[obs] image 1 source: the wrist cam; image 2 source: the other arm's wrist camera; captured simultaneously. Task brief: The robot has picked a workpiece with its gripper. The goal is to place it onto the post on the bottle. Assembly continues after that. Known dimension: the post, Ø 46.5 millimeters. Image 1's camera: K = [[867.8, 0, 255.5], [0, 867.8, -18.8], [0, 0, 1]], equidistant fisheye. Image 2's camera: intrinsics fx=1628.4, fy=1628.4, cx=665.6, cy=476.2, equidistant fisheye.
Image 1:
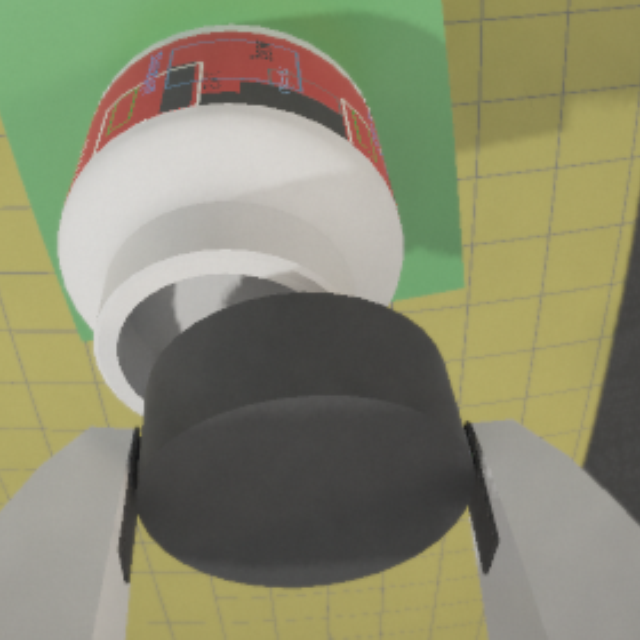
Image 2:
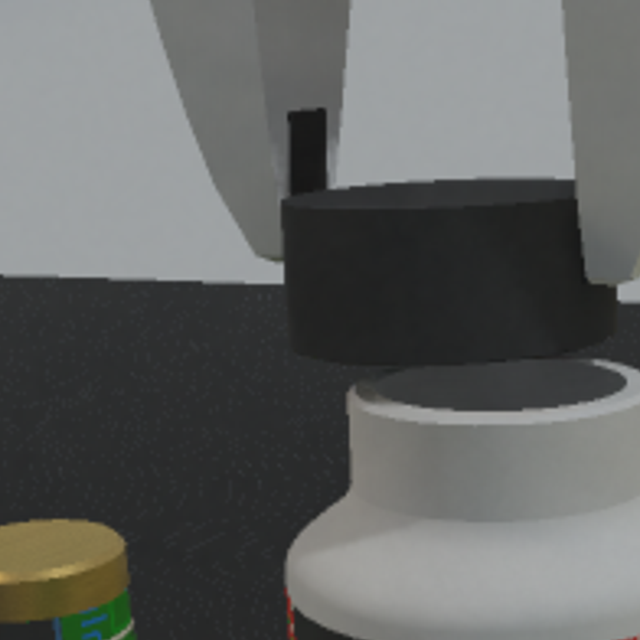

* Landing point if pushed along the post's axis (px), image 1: (296, 380)
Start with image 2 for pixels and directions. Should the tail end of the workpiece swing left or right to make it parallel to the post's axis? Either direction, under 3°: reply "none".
none
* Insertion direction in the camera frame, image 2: [0.00, 0.96, 0.27]
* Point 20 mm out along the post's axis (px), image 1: (225, 445)
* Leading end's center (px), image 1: (297, 403)
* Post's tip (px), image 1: (227, 358)
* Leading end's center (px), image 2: (453, 335)
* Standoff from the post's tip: 0.55 cm
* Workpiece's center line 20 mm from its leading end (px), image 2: (447, 207)
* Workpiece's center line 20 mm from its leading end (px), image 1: (306, 494)
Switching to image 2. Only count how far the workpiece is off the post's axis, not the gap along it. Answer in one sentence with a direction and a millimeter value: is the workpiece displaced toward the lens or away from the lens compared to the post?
It is displaced 11.0 mm away from the lens.
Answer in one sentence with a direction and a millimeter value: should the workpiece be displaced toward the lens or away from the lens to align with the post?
It should be displaced 11.0 mm toward the lens.
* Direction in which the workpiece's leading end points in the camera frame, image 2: [0.02, 0.97, 0.26]
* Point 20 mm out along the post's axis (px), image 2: (498, 250)
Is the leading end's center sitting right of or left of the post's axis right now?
Left
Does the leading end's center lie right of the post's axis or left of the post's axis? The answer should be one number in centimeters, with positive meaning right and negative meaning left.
-0.72
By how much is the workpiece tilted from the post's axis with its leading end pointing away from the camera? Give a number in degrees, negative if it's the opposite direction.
-1
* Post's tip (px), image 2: (501, 382)
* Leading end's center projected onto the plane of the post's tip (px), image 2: (453, 369)
